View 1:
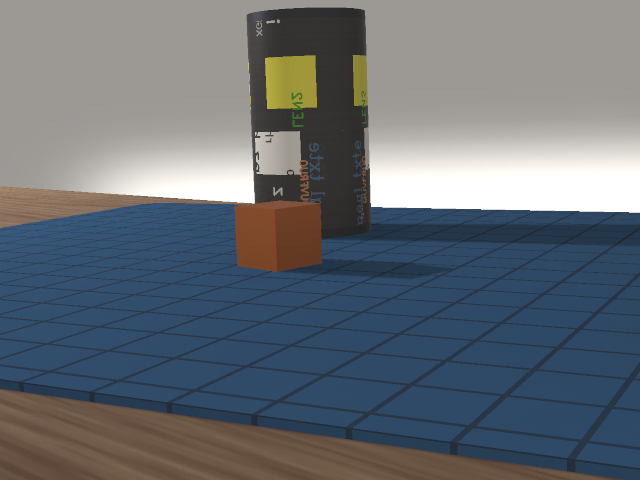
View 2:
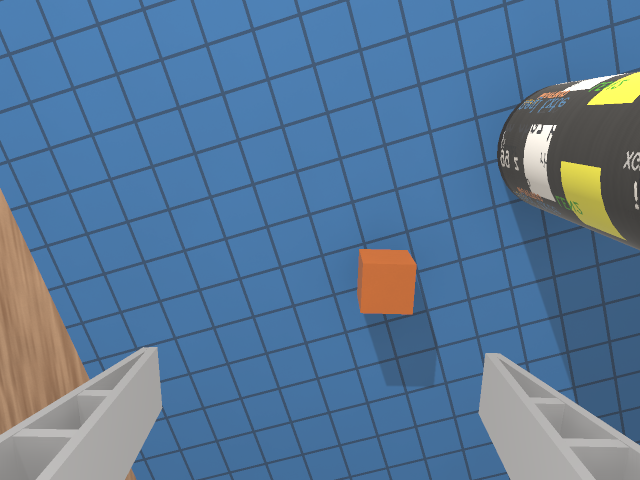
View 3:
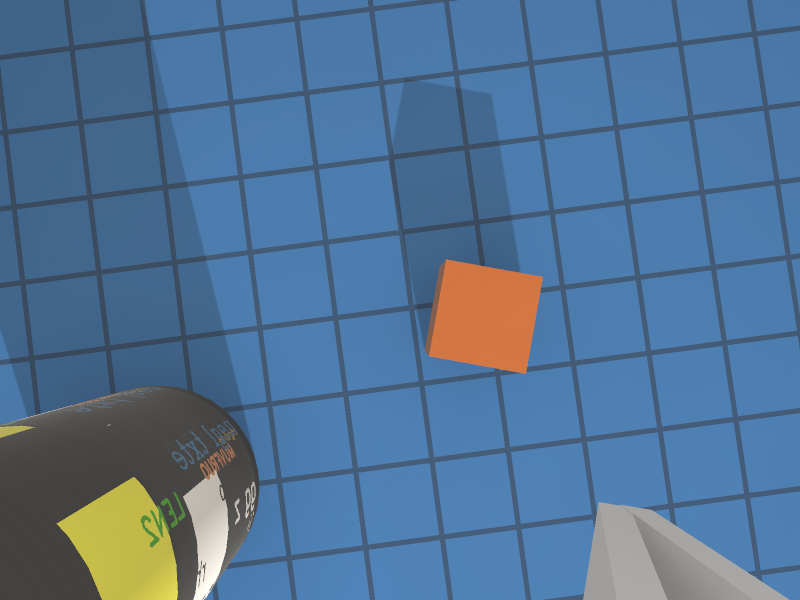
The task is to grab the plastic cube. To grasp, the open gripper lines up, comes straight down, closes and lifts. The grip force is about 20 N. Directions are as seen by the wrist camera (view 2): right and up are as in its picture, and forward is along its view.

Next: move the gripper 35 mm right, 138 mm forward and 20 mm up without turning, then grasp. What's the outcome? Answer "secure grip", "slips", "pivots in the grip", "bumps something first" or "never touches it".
secure grip

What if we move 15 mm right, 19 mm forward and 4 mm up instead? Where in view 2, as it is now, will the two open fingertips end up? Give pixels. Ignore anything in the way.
[234, 345] and [511, 349]

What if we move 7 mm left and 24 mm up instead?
[133, 282] and [455, 287]

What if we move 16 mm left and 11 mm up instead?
[97, 333] and [419, 339]

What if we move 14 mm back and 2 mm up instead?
[138, 388] and [503, 395]

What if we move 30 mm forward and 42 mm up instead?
[192, 214] and [448, 218]
